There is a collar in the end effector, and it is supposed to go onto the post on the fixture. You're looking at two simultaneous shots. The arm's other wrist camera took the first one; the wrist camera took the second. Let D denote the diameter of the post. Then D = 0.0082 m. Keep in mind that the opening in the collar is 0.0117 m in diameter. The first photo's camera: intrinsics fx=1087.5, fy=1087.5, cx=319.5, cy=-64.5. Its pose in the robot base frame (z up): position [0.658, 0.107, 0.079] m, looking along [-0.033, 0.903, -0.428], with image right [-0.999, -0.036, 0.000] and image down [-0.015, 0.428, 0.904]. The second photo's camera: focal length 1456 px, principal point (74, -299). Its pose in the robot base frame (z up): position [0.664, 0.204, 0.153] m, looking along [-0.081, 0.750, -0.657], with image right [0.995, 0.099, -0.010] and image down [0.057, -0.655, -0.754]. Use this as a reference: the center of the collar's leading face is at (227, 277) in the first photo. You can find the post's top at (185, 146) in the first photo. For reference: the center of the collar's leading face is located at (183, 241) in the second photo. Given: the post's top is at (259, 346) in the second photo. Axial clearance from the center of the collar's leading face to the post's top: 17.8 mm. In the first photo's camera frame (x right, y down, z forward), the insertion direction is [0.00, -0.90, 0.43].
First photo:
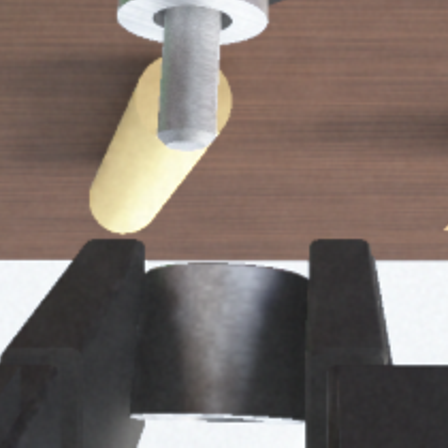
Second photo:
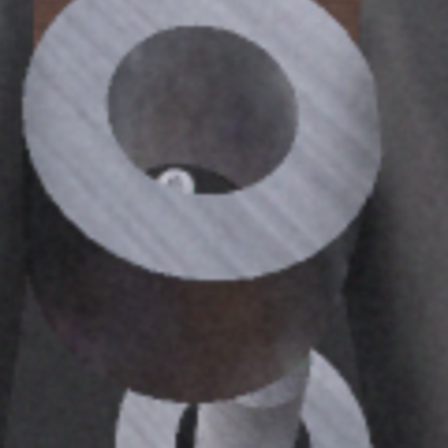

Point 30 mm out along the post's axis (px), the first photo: (173, 379)
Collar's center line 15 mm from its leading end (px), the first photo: (219, 402)
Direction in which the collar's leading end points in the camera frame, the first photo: [0.03, -0.89, 0.45]
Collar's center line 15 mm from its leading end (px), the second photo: (199, 123)
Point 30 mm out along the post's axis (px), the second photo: (293, 127)
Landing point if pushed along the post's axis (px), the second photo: (174, 359)
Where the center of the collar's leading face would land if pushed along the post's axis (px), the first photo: (232, 143)
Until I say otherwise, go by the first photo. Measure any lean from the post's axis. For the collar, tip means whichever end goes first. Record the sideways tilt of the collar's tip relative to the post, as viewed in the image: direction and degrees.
Right, 2°
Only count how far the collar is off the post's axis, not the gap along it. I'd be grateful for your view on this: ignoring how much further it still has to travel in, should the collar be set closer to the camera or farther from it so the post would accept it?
farther
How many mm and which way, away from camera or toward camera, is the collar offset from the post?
2.1 mm toward the camera.
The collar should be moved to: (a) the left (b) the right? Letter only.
a
